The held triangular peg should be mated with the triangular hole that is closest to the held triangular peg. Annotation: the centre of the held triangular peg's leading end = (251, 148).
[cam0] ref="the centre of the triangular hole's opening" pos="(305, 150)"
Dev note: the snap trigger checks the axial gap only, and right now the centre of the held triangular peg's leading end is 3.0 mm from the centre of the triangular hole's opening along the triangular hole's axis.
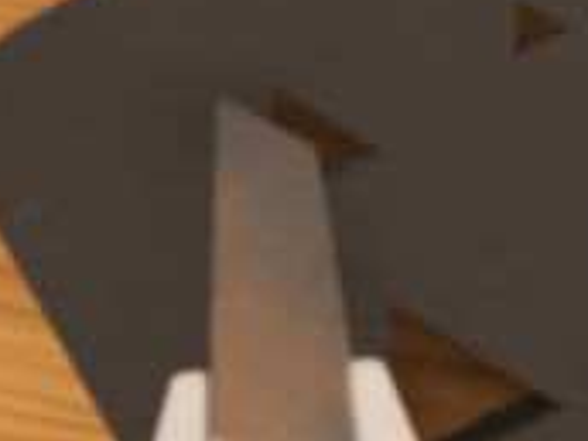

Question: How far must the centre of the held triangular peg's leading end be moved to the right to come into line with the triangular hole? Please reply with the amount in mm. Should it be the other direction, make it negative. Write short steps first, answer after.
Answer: Tip at (251, 148), triangular hole at (305, 150)
Gap along the axis ≈ 3.0 mm
Pushed straight in, it lands at (253, 142)
Its miss has a component of 53.0 px to the left
Scale that way ≈ 8.04 px/mm
Offset = 53.0 / 8.04 = 6.6 mm
Answer: 6.6
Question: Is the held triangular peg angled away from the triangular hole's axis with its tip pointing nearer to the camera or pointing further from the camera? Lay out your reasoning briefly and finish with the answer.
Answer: Tip at (251, 148)
50 mm back along its center line: (259, 335)
If it were straight, that would be at (209, 302)
The difference has a component of 23.1 px further from the camera
At about 10.88 px/mm, that's 23.1 / 10.88 = 2.1 mm
Its back end leans asin(2.1 / 50) = 2° that way, so its tip points nearer to the camera
Answer: nearer
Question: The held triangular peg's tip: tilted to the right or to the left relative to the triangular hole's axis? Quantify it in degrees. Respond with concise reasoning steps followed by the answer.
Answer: Tip at (251, 148)
50 mm back along its center line: (259, 335)
If it were straight, that would be at (209, 302)
The difference has a component of 55.4 px to the right
At about 11.11 px/mm, that's 55.4 / 11.11 = 5.0 mm
Its back end leans asin(5.0 / 50) = 6° that way, so its tip points to the left
Answer: 6° left
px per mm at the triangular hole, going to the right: 8.1
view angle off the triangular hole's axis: 16°
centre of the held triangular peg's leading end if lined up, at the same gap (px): (304, 157)
